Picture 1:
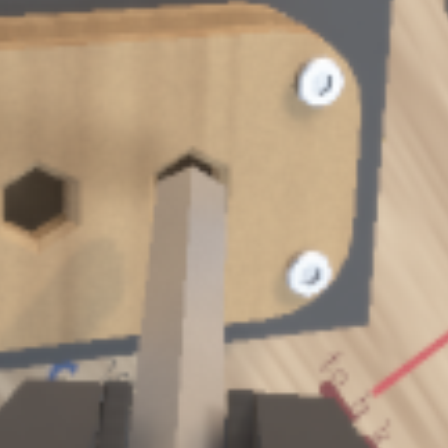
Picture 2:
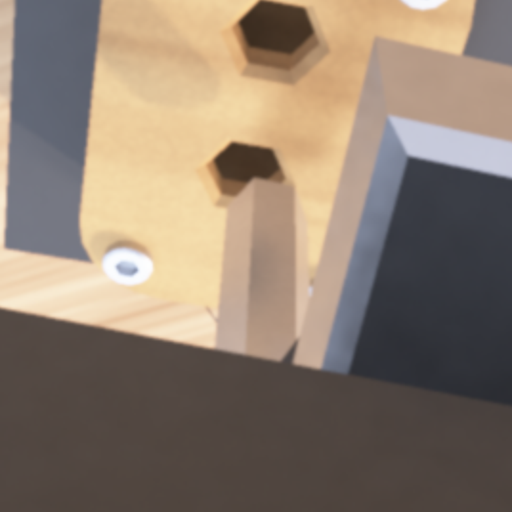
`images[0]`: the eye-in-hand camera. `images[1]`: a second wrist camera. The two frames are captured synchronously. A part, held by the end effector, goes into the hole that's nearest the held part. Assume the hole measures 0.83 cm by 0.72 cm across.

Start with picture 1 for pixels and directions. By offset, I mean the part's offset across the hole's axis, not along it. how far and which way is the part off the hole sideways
2 mm left

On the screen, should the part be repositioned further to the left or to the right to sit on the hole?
It should be repositioned further to the right.

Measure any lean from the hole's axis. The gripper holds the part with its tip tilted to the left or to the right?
The tip is tilted to the right.

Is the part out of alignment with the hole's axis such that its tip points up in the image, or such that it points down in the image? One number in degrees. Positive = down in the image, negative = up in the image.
-1

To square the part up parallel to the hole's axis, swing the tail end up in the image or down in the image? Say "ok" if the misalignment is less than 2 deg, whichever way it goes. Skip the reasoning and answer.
ok

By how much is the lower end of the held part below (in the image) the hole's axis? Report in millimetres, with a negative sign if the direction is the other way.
-2
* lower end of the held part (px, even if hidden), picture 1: (190, 200)
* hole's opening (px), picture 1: (189, 193)
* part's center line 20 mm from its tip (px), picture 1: (185, 288)
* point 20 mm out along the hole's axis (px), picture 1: (256, 266)
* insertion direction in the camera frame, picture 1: [-0.27, -0.35, 0.90]
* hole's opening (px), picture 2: (245, 177)
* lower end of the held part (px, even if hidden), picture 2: (267, 213)
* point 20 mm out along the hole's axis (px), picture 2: (234, 323)
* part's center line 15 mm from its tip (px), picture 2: (265, 281)
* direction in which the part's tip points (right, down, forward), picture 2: [-0.01, -0.56, 0.83]
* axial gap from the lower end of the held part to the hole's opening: 7 mm
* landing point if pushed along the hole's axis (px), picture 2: (270, 162)
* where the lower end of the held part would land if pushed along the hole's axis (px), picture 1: (168, 176)

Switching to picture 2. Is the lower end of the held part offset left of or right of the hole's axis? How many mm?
2 mm right

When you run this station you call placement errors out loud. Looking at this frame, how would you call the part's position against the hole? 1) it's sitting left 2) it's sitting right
2
